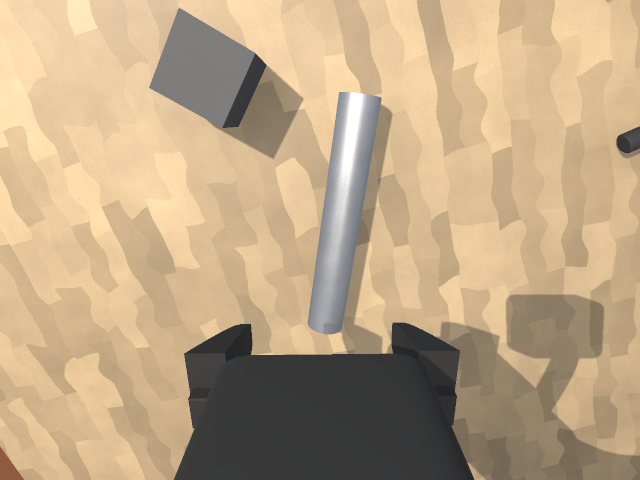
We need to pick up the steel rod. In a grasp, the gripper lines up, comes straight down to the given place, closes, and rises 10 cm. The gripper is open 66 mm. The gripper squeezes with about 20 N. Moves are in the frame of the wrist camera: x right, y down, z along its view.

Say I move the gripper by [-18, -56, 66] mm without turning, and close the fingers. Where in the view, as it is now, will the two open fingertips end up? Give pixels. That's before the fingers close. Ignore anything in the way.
[243, 222] and [344, 221]

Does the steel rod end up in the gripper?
No.

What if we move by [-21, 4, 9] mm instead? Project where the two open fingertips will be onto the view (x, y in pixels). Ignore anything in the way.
[212, 337] and [345, 335]

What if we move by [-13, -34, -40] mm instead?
[193, 269] and [376, 267]

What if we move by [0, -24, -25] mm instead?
[240, 290] and [403, 288]

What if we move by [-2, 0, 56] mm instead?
[266, 310] and [371, 309]
